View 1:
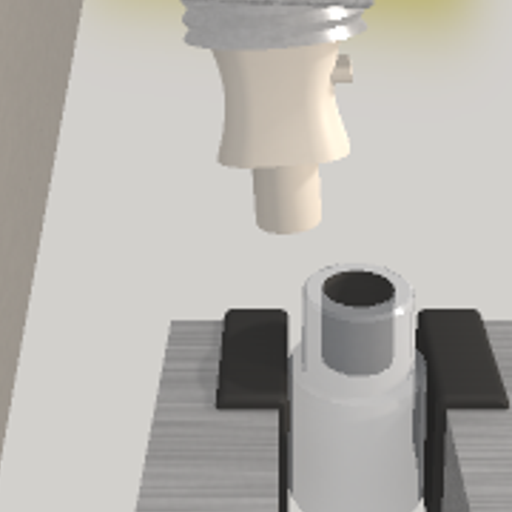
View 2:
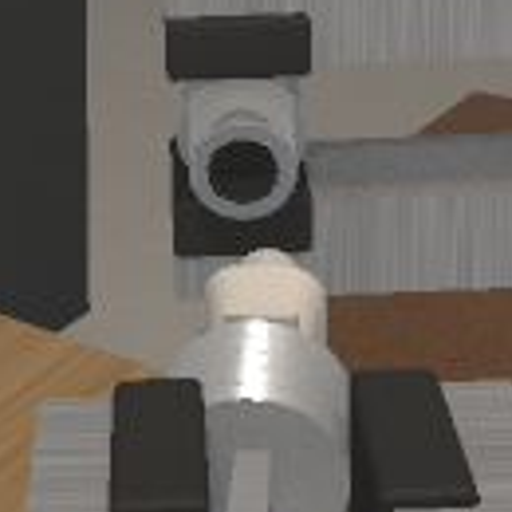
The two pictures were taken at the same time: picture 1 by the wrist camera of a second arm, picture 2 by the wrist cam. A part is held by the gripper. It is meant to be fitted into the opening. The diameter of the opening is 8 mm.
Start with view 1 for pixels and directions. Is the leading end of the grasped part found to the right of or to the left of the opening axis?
Left
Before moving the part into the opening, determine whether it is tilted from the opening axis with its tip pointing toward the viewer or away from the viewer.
Toward
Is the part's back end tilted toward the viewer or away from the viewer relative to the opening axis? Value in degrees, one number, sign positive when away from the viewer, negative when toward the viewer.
+4.3
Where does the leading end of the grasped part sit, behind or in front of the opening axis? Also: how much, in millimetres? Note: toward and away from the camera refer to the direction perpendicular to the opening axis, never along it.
In front, 2.8 mm
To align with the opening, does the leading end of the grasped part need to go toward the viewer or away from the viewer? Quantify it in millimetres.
Away, 2.8 mm
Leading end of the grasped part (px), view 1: (289, 222)
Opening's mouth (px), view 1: (358, 288)
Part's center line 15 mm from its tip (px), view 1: (279, 83)
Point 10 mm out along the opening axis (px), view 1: (359, 202)
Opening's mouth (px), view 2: (242, 172)
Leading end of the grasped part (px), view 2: (268, 275)
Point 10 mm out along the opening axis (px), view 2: (244, 216)
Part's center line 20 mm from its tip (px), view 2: (259, 403)
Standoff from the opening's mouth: 8.9 mm
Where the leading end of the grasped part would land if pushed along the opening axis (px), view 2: (266, 232)
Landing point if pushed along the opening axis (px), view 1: (289, 299)
